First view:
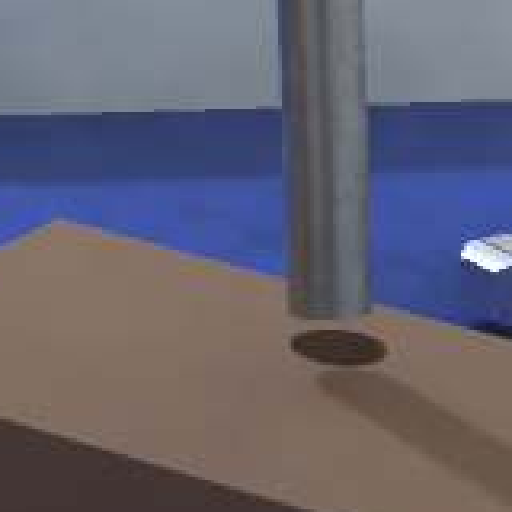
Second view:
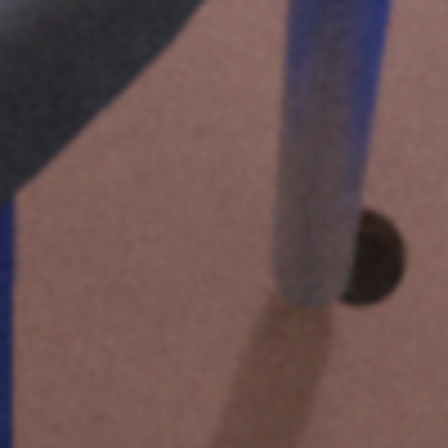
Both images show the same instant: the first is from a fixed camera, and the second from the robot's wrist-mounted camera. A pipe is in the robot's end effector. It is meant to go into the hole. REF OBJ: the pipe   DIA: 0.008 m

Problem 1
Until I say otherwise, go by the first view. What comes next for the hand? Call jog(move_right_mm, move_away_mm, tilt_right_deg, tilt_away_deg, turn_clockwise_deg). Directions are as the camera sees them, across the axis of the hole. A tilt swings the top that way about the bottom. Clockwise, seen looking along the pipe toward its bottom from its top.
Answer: jog(1.1, 5.0, 7, -8, 0)
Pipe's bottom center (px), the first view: (330, 310)
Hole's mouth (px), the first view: (339, 347)
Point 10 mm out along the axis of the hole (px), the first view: (348, 248)
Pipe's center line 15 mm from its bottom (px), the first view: (325, 151)
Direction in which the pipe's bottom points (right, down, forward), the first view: [0.03, 0.99, 0.12]
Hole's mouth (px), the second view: (361, 257)
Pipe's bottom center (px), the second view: (311, 266)
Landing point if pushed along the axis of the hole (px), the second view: (312, 275)
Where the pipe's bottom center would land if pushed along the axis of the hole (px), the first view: (325, 366)
